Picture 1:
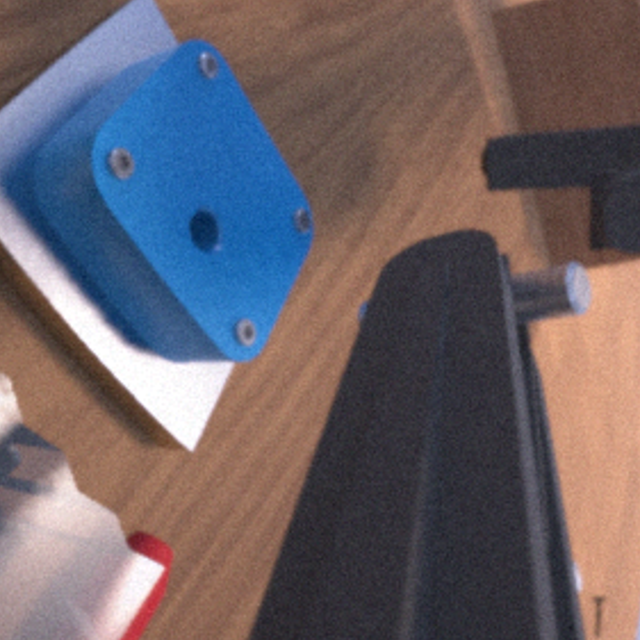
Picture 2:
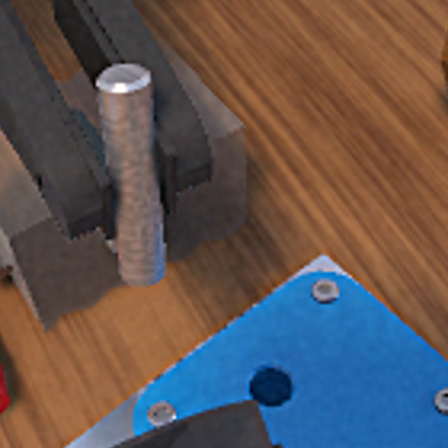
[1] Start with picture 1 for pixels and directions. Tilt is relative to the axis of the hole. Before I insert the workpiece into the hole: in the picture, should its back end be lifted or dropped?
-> Dropped
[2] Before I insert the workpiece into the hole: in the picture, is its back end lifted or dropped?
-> Lifted
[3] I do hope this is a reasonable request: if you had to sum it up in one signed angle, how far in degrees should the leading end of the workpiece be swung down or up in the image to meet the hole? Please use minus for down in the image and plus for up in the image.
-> +2.1°
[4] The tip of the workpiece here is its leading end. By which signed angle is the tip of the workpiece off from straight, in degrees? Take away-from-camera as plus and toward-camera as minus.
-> +10.0°
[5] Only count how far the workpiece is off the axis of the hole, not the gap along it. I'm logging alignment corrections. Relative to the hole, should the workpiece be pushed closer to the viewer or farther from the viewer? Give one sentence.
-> It should be pushed farther from the viewer.
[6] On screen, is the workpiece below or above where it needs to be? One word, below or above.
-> below
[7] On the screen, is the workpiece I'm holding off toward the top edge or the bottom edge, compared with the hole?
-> bottom
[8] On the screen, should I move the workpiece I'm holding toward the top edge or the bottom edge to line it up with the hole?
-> top
